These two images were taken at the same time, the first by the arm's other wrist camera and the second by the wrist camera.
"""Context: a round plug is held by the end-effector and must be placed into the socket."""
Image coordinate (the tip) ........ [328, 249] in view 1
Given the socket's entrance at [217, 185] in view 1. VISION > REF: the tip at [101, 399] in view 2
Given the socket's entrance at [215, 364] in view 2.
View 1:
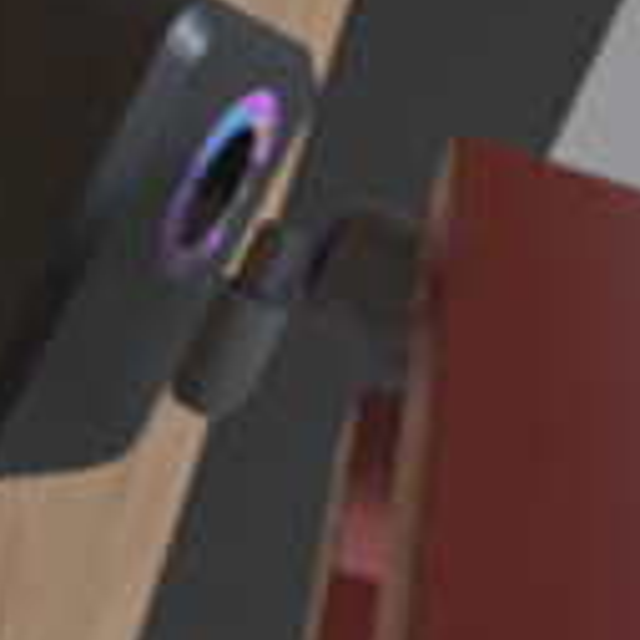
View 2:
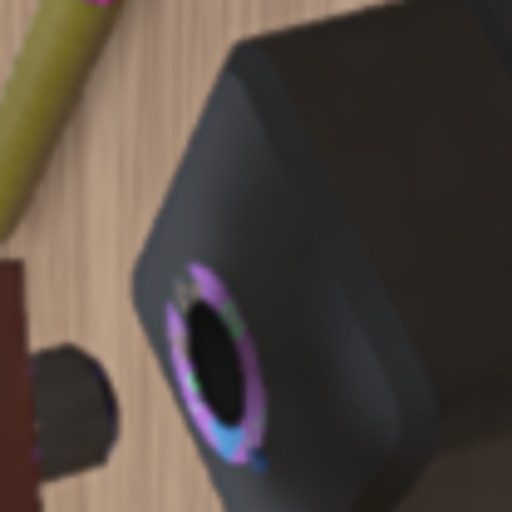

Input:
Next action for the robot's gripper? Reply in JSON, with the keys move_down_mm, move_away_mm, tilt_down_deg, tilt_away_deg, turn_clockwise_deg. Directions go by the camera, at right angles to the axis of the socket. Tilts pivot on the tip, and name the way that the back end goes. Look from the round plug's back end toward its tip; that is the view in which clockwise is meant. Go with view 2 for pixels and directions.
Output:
{"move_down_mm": -0.1, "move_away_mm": 0.1, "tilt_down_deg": 0, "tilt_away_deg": 0, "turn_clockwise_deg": 0}
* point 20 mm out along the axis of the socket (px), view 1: [462, 323]
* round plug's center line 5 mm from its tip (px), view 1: [389, 284]
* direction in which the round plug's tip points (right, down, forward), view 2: [0.93, -0.27, 0.24]
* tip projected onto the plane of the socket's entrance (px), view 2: [216, 365]
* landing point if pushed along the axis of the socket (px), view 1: [216, 186]
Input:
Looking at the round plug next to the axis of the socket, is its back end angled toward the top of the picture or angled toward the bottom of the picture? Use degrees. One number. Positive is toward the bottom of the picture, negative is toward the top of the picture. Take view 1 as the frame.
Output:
0.1
